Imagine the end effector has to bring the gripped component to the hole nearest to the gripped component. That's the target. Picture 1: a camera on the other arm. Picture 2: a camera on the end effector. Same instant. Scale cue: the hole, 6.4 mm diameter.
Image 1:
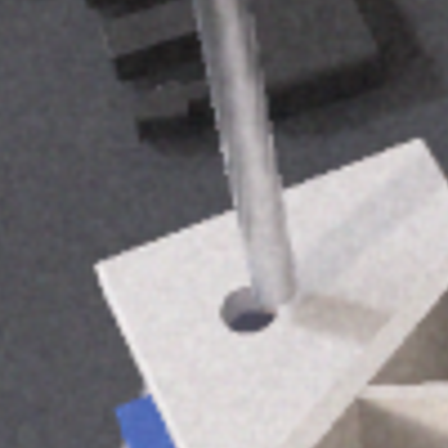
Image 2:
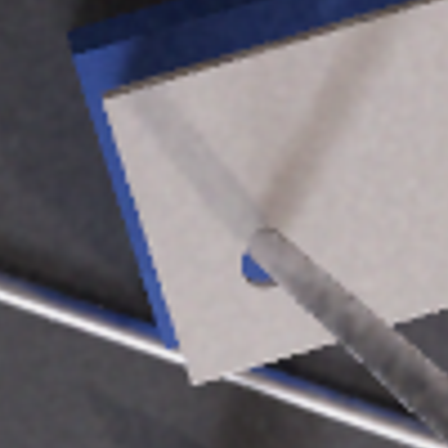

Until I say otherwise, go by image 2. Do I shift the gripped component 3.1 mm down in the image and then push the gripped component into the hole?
Not yet. Tilt the gripped component's tail end 6° left, pivoting on its leading end. Then make that move, and guide it straight in.
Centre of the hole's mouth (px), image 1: (249, 309)
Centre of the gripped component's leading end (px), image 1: (274, 286)
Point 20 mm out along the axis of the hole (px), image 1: (224, 191)
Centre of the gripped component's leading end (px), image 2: (266, 246)
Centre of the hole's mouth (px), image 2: (265, 264)
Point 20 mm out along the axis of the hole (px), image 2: (283, 299)
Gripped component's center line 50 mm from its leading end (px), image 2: (368, 338)
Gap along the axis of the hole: 3.1 mm
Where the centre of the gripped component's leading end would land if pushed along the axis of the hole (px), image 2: (263, 241)
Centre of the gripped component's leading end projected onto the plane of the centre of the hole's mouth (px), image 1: (277, 304)

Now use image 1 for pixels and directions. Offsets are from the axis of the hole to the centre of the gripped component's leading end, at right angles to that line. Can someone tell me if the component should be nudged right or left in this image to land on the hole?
It should be nudged left.

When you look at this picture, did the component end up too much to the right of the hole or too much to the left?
right
